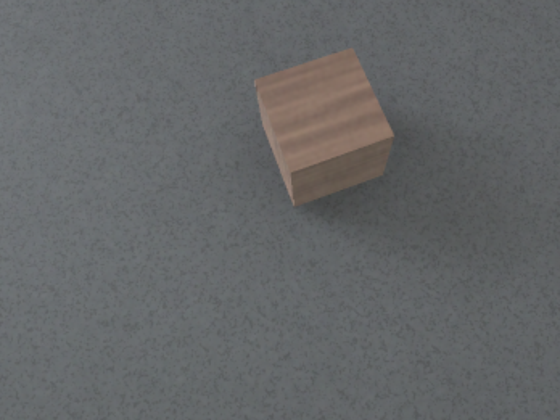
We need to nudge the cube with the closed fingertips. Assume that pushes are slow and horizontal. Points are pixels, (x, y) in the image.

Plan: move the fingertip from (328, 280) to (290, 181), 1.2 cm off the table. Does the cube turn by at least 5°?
Yes
